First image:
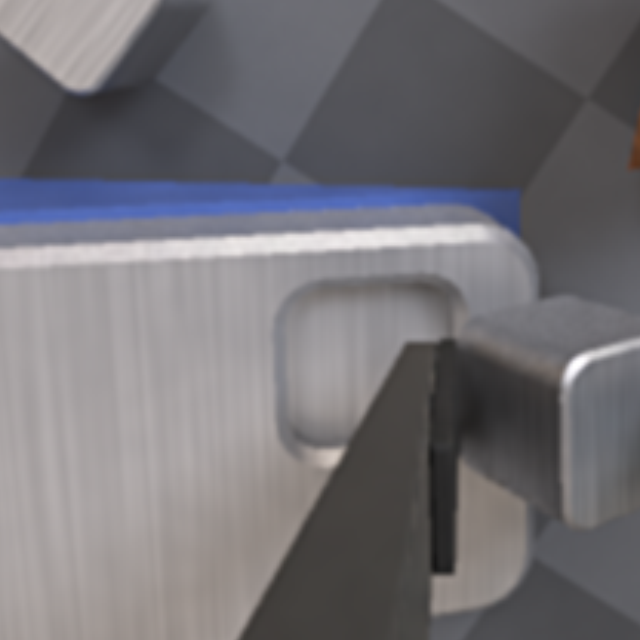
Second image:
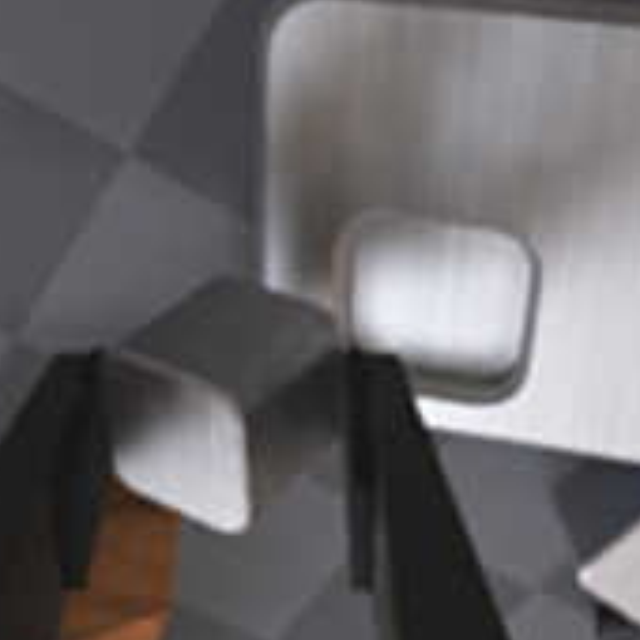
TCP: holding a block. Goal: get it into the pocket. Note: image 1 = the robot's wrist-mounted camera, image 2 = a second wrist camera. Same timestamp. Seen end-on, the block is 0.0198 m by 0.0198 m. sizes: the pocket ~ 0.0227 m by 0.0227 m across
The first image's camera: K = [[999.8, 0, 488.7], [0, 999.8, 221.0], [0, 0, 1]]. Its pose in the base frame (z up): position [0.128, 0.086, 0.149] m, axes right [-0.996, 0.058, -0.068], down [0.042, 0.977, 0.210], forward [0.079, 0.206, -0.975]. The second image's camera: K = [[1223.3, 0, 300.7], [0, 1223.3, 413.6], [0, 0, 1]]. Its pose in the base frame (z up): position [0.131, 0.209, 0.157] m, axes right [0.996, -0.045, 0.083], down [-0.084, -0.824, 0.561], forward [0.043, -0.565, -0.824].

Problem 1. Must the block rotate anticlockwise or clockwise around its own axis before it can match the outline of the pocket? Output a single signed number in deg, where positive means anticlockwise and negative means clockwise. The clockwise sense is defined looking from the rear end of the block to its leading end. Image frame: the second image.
-1
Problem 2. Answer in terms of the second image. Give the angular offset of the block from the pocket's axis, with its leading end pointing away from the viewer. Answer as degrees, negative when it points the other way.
-9
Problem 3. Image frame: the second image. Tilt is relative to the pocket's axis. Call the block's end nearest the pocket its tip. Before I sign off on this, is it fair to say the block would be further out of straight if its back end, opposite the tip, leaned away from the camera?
Yes
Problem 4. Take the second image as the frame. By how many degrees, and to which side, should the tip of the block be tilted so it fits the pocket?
18° to the left
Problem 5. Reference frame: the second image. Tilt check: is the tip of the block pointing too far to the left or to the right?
right
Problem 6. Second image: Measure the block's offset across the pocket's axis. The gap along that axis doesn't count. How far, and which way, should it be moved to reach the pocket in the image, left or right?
14.8 mm right
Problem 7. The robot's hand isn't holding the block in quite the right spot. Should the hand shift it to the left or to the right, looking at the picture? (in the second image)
It should shift it to the right.
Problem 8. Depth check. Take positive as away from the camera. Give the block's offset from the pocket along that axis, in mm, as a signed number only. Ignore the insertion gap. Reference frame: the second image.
+7.0
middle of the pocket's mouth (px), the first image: [374, 370]
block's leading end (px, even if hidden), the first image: [521, 380]
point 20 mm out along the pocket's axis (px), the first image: [403, 431]
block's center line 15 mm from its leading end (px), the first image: [602, 415]
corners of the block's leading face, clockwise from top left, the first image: [456, 322], [576, 295], [578, 431], [462, 470]
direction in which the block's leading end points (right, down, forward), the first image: [-0.58, -0.13, 0.80]
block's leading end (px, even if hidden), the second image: [279, 359]
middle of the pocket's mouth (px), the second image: [431, 312]
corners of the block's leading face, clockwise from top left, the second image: [214, 271], [343, 314], [343, 446], [222, 398]
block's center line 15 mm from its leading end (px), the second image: [201, 420]
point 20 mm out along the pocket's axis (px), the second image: [401, 396]
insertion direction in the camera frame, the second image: [0.26, -0.54, 0.80]
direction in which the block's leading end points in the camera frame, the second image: [0.57, -0.49, 0.66]
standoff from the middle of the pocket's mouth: 13.2 mm
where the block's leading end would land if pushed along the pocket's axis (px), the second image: [307, 308]
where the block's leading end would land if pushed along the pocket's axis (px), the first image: [491, 346]
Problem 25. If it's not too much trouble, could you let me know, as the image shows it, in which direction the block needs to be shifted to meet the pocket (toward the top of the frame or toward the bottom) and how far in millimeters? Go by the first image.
Toward the bottom of the frame, 1.9 mm
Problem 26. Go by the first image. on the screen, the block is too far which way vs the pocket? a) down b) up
b
